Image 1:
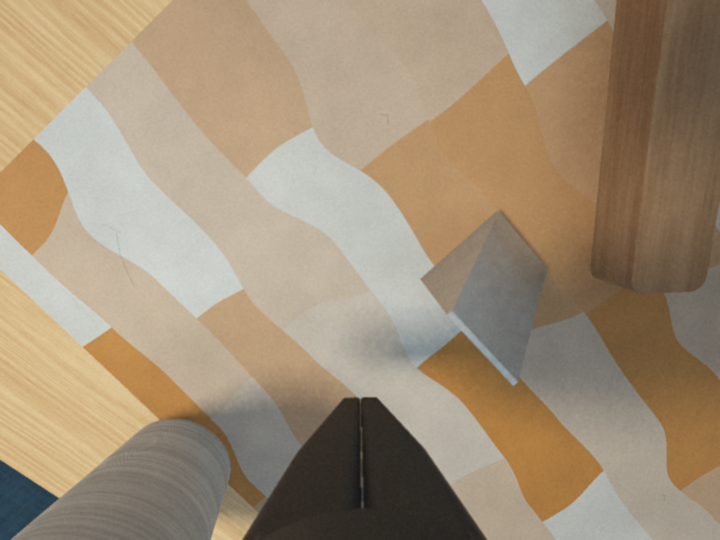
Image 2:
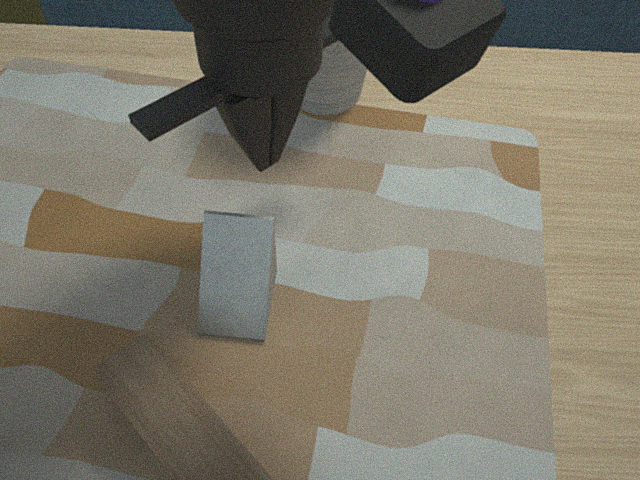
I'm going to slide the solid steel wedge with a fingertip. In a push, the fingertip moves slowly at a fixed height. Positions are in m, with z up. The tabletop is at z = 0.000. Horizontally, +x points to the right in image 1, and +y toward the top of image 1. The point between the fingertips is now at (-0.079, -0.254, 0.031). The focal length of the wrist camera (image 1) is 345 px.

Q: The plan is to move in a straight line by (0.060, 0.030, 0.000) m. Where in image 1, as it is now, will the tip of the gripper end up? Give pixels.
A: (523, 327)

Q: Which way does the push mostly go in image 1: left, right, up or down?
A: right

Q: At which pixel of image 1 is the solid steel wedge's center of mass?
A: (483, 292)

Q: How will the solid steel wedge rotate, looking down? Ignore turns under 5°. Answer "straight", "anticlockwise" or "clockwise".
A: anticlockwise

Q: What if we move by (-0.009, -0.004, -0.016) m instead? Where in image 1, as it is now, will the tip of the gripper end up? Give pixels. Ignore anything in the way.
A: (339, 386)
